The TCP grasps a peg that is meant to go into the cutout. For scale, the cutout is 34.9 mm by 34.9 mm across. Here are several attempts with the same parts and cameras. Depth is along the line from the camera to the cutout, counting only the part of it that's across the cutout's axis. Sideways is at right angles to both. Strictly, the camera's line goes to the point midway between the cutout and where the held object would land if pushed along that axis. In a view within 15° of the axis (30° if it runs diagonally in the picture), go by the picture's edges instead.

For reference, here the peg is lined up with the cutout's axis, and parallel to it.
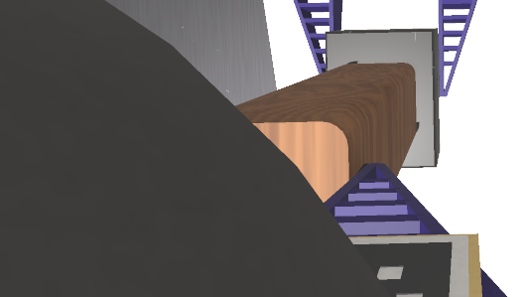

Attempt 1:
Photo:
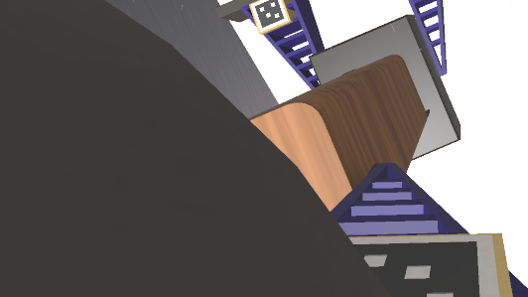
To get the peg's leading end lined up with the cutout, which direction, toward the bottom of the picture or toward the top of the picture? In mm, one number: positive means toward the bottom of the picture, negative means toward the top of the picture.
-0.1
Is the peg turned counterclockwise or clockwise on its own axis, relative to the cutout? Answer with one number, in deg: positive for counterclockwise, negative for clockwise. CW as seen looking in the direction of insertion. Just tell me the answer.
0
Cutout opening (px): (383, 97)

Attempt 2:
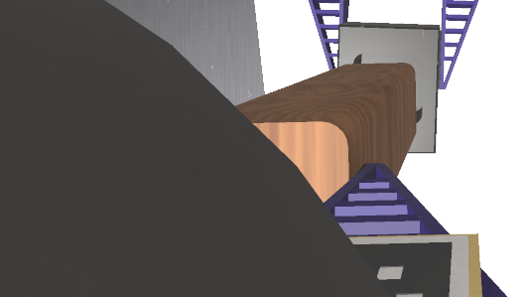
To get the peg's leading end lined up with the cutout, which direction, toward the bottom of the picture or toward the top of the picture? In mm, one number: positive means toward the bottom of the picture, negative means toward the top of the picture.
-0.5
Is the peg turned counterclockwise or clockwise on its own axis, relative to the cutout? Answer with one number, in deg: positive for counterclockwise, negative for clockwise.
3
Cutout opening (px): (387, 89)

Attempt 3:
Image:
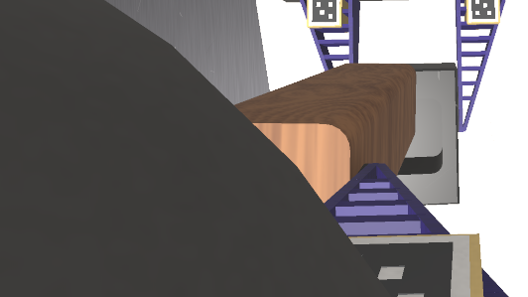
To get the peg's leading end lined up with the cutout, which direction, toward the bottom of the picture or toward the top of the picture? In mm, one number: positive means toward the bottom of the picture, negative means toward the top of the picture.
18.3
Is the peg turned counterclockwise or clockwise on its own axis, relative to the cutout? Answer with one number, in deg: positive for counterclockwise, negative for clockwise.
-2
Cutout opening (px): (404, 137)

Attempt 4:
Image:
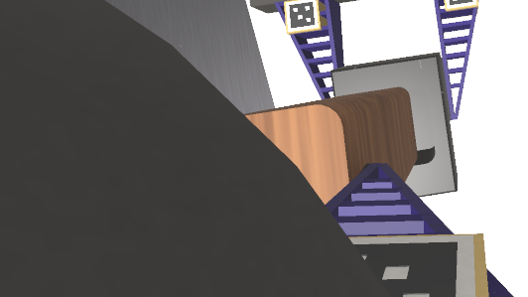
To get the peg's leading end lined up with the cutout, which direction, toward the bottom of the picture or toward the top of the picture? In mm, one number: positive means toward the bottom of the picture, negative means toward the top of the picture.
2.1
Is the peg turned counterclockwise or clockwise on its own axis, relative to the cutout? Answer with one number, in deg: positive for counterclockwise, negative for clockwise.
0
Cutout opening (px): (393, 130)

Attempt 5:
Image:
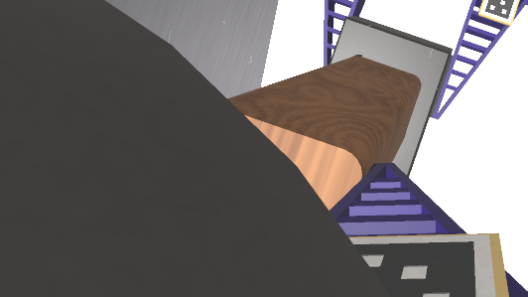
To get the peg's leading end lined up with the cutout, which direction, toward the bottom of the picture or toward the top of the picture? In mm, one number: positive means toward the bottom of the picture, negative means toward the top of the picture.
-0.1
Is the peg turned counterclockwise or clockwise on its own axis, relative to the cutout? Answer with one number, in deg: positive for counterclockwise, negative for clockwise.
0
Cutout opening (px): (375, 101)

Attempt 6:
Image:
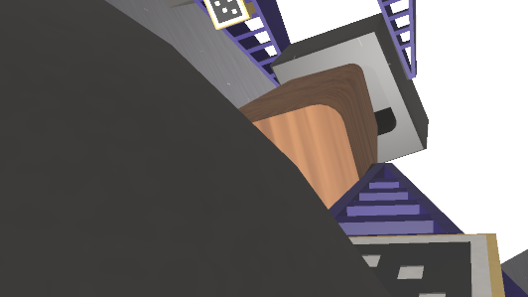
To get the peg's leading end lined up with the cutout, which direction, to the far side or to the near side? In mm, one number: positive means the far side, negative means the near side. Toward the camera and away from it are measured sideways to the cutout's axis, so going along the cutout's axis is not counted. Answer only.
1.2
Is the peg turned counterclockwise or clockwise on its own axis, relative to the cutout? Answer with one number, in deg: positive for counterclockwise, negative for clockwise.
-6
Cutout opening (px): (350, 108)

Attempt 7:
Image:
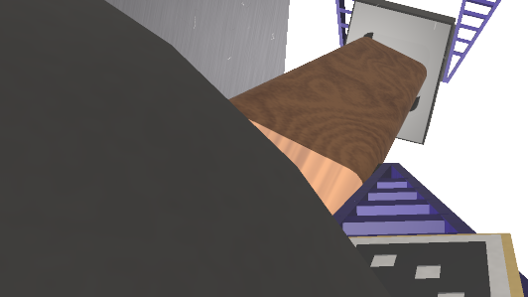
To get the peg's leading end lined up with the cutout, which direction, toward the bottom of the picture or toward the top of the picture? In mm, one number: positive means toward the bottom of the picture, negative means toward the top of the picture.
0.2
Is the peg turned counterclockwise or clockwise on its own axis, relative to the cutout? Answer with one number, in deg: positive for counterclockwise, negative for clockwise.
-13
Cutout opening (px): (389, 72)
